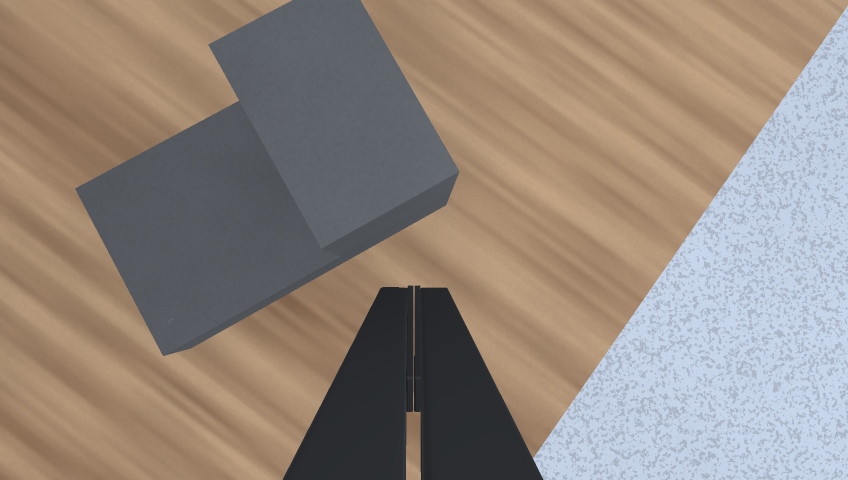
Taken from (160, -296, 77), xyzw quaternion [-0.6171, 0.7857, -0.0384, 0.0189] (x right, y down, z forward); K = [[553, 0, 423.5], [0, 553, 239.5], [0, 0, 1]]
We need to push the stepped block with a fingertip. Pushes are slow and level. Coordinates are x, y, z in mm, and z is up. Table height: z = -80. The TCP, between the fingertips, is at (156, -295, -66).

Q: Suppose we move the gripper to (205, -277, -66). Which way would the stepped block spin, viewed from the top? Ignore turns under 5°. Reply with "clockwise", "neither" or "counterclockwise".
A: counterclockwise
